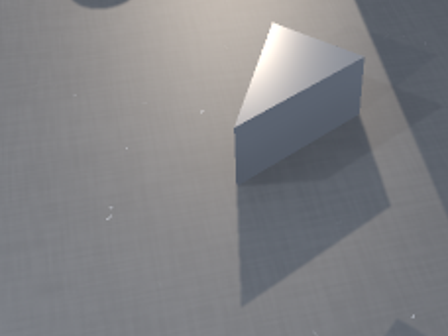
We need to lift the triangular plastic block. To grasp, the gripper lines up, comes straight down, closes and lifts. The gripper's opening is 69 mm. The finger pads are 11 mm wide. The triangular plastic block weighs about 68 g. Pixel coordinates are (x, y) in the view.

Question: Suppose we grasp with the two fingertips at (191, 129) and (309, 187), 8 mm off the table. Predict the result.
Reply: It's held firmly, and lifts cleanly.
